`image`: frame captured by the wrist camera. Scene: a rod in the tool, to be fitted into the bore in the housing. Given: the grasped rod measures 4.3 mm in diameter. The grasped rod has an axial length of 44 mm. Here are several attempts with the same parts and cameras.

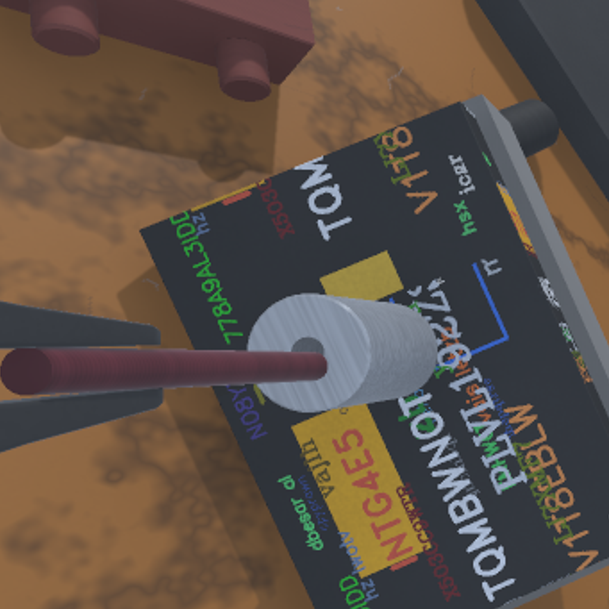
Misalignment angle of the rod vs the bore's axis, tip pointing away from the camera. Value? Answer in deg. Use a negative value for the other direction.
0
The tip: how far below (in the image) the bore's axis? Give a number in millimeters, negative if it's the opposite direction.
2.0

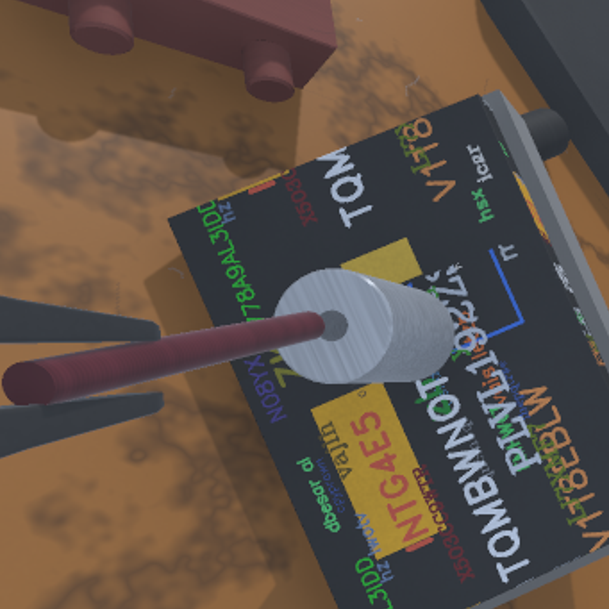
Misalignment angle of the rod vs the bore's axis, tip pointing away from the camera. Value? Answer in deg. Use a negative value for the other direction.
2
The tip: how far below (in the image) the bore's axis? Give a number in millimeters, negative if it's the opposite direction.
0.4

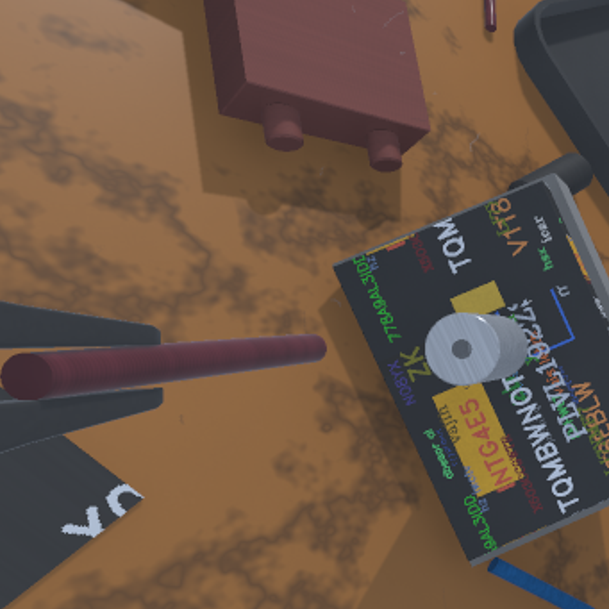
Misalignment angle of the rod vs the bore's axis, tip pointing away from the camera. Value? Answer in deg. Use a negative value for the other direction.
0
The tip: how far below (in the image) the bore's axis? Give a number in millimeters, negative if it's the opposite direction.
-1.5

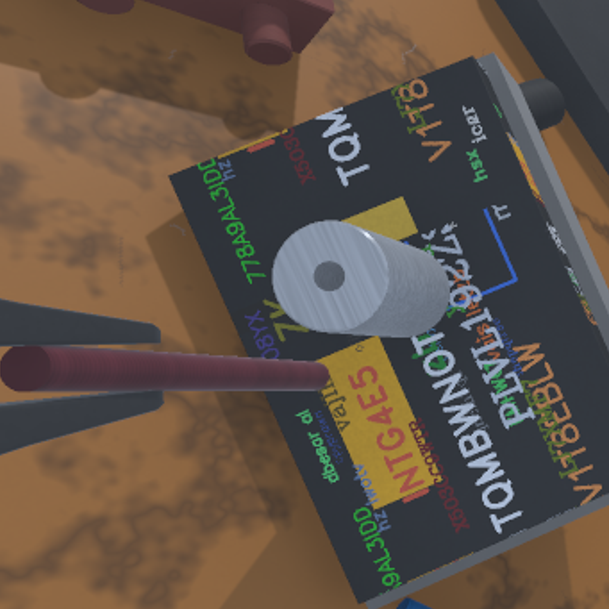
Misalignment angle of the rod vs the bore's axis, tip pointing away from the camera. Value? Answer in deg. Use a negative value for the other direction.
0
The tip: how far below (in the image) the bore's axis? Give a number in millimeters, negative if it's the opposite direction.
15.4

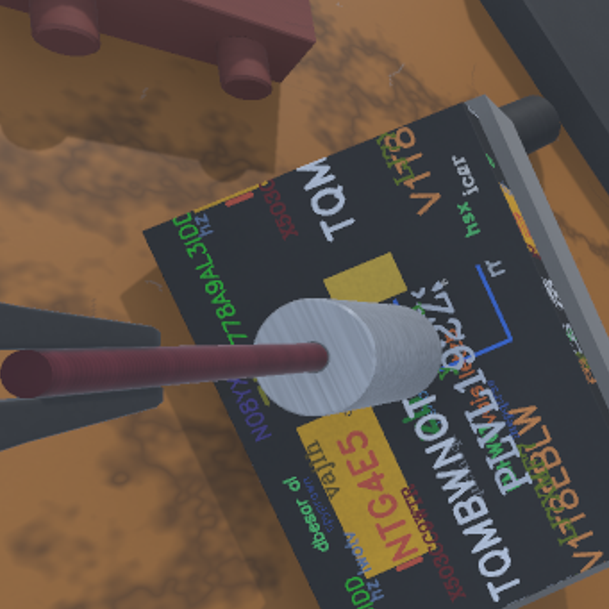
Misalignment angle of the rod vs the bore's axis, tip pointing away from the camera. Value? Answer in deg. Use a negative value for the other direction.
0
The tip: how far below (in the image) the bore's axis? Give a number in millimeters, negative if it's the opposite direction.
0.0

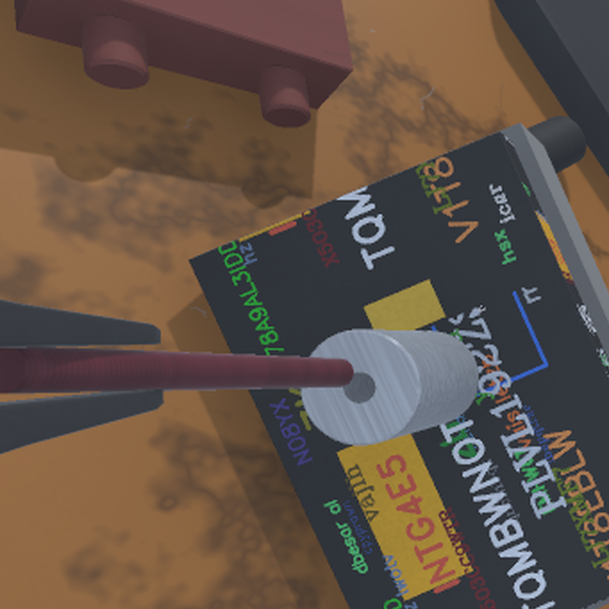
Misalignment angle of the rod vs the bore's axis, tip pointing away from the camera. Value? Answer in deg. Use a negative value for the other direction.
-7
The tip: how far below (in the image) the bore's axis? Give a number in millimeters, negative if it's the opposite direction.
-2.5

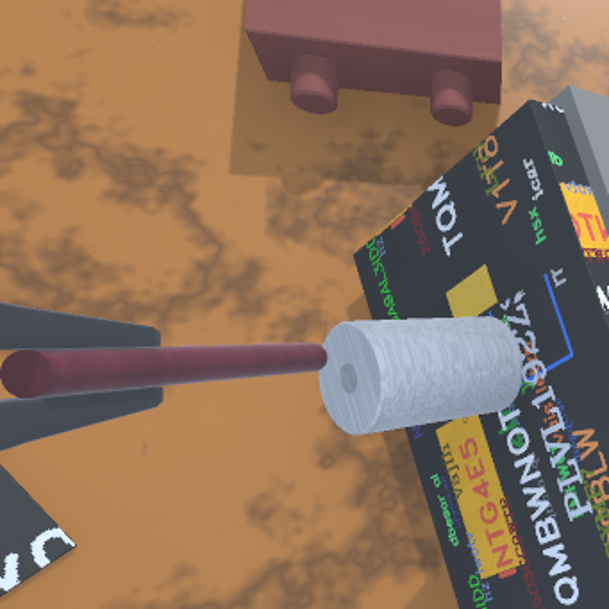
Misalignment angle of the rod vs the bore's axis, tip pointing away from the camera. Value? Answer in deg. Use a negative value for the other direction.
35
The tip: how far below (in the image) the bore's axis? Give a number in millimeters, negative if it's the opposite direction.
-3.7

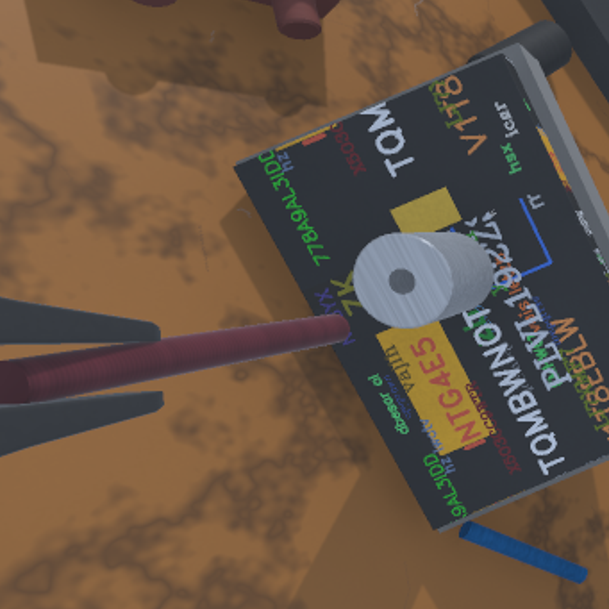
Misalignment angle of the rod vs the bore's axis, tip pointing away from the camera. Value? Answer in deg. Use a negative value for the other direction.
-7
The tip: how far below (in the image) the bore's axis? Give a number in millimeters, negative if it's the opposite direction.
5.1
